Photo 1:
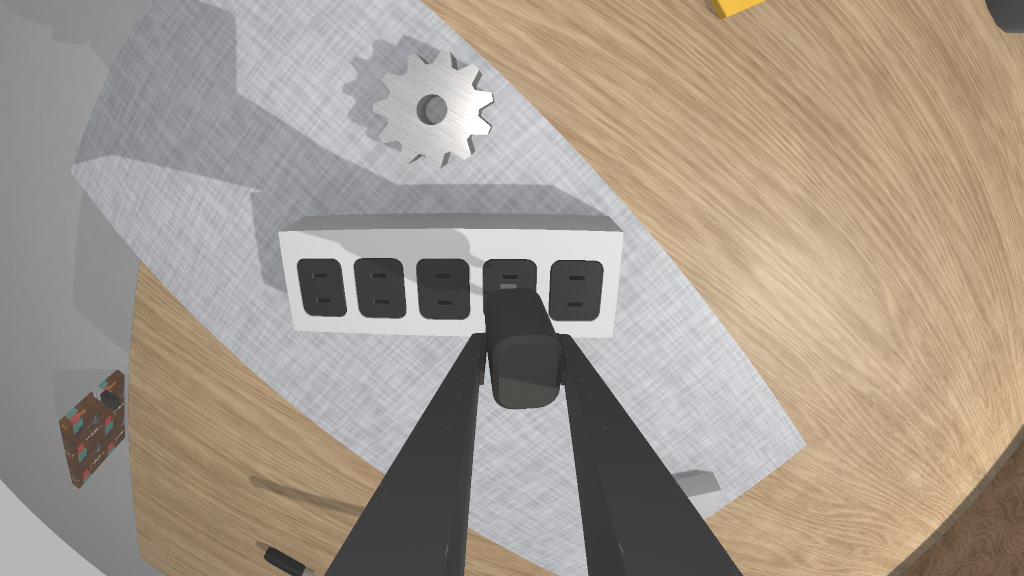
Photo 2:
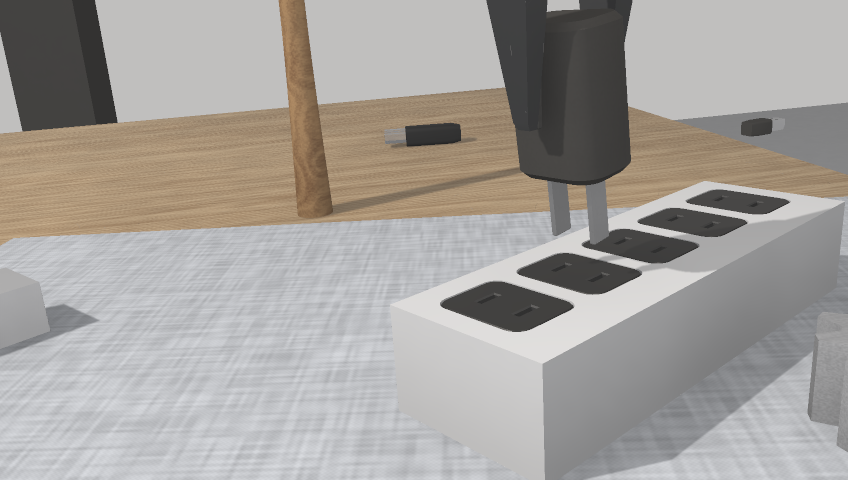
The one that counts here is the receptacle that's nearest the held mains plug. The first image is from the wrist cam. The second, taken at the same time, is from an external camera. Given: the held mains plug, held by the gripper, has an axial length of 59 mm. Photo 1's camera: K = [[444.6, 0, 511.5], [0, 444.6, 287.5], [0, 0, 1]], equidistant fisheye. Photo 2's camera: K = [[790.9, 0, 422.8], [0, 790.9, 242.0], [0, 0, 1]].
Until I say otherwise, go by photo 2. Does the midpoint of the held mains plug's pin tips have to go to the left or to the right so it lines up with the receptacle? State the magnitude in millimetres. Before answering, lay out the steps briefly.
Tip at [580, 236], receptacle at [578, 271]
Gap along the axis ≈ 10.1 mm
Pushed straight in, it lands at [580, 271]
Its miss has a component of 2.3 px to the right
Scale that way ≈ 3.7 px/mm
Offset = 2.3 / 3.7 = 0.6 mm
Final answer: 0.6 mm left
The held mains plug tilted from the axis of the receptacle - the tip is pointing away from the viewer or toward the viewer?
Away
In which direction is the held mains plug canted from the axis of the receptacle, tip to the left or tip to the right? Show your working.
Tip at [580, 236]
50 mm back along its center line: [564, 51]
If it were straight, that would be at [579, 48]
The difference has a component of 15.0 px to the left
At about 4.07 px/mm, that's 15.0 / 4.07 = 3.7 mm
Its rear end leans asin(3.7 / 50) = 4° that way, so its tip points to the right
Final answer: Right
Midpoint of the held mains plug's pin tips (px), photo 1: [507, 299]
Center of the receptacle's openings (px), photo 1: [509, 290]
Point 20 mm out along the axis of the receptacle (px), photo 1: [509, 309]
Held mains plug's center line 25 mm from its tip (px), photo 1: [514, 326]
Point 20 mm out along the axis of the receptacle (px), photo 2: [577, 201]
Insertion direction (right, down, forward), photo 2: [0.07, 0.95, 0.31]
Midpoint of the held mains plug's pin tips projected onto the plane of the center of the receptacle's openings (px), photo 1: [507, 290]
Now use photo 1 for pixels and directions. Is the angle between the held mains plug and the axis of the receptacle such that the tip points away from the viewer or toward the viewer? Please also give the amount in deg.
0°
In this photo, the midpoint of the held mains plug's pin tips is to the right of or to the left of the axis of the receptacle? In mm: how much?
0.7 mm left
